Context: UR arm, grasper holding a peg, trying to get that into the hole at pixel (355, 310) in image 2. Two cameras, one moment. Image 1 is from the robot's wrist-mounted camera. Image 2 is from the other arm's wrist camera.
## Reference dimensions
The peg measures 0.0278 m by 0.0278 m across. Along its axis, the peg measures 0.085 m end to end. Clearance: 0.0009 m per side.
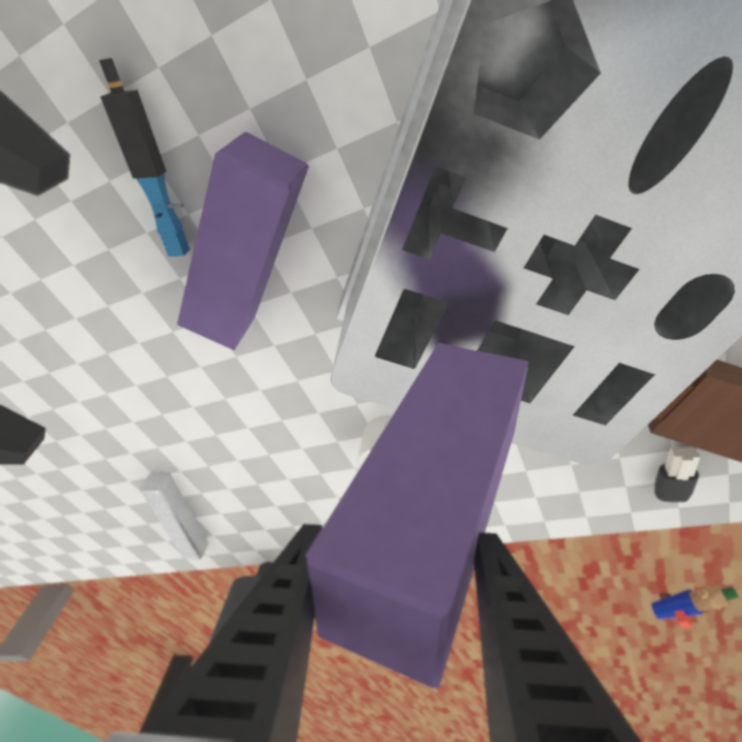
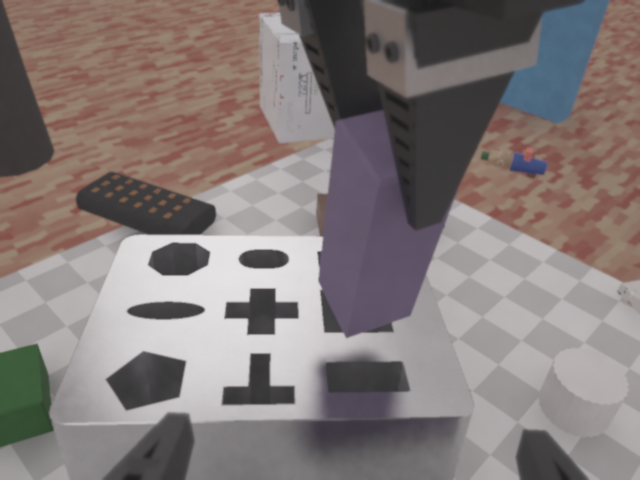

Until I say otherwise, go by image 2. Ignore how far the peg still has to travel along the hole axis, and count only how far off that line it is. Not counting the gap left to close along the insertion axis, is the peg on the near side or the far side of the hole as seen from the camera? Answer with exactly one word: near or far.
near

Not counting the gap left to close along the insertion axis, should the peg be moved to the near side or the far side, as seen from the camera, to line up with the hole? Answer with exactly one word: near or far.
far

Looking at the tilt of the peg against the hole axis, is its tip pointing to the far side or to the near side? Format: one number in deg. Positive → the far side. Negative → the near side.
19

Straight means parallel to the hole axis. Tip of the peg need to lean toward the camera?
Yes

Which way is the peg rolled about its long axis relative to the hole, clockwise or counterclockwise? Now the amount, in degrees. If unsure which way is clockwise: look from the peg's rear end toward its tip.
counterclockwise, 20 degrees

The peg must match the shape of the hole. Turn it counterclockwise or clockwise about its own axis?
clockwise
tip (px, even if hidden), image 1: [477, 386]
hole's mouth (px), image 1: [513, 364]
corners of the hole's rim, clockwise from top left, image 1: [495, 319], [575, 346], [530, 403], [457, 381]
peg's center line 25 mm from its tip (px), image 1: [457, 434]
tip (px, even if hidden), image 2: [363, 299]
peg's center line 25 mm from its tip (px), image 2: [371, 263]
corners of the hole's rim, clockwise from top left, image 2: [319, 289], [383, 289], [394, 332], [323, 333]
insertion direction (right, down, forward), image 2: [-0.05, 0.84, 0.54]
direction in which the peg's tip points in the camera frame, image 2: [-0.07, 0.61, 0.79]
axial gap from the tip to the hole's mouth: 18 mm
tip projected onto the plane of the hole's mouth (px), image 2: [359, 333]
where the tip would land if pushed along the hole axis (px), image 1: [474, 351]

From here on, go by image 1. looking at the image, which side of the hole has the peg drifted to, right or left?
left

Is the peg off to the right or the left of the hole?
It's off to the left.

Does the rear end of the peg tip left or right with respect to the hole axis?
left

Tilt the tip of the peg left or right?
Left
